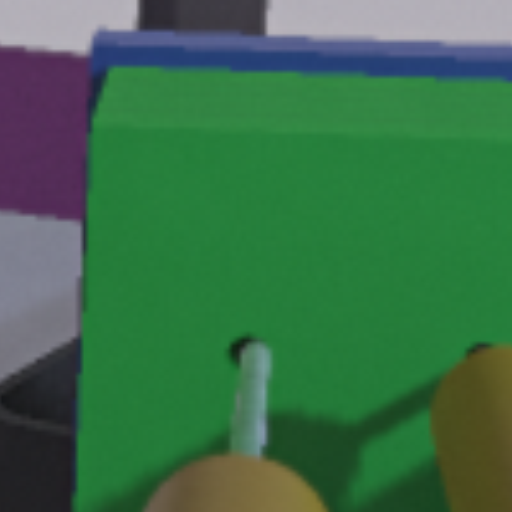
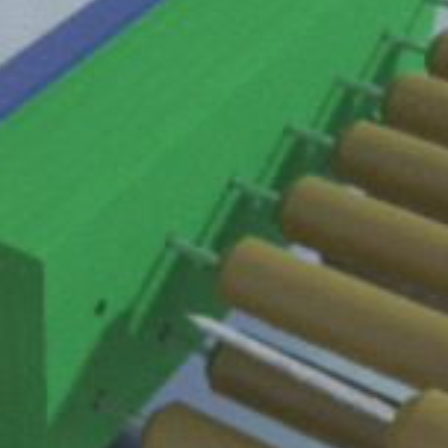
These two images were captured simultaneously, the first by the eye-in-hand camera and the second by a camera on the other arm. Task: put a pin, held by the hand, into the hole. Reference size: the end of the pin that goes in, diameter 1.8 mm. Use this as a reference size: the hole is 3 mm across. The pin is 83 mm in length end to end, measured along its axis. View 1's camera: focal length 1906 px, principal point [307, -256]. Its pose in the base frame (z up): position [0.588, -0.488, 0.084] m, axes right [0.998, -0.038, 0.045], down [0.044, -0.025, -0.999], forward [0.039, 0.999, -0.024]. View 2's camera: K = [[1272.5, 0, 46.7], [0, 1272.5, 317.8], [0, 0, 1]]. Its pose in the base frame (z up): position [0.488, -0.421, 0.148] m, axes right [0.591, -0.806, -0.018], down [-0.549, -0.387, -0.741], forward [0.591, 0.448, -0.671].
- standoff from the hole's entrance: 12.7 mm

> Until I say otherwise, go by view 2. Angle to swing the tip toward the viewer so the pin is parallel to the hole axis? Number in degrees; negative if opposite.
2

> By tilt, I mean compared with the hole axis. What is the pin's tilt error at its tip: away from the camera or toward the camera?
The tip is off by 2° away from the camera.
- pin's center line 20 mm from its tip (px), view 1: [244, 464]
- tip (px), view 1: [256, 342]
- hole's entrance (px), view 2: [100, 309]
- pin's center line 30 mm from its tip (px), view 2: [407, 424]
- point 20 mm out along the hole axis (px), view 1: [249, 467]
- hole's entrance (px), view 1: [247, 356]
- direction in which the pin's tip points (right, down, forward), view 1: [0.01, -0.02, 1.00]
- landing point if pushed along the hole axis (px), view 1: [254, 282]
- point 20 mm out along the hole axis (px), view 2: [232, 370]

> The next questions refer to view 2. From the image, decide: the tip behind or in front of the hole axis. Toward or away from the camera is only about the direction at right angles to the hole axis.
in front

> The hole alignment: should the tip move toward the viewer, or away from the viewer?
away
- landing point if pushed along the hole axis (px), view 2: [101, 276]
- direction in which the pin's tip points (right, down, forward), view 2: [-0.78, -0.41, 0.47]

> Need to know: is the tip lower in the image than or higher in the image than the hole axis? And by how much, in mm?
higher, 3.9 mm

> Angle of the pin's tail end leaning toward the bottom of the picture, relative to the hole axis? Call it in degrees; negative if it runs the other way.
2

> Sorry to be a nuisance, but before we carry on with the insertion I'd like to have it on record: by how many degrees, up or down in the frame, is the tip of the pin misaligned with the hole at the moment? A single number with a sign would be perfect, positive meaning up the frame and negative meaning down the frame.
+2°
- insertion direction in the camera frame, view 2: [-0.81, -0.39, 0.45]
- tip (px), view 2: [186, 315]

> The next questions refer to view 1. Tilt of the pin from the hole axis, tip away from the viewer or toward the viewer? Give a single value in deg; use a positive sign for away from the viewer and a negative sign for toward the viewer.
0
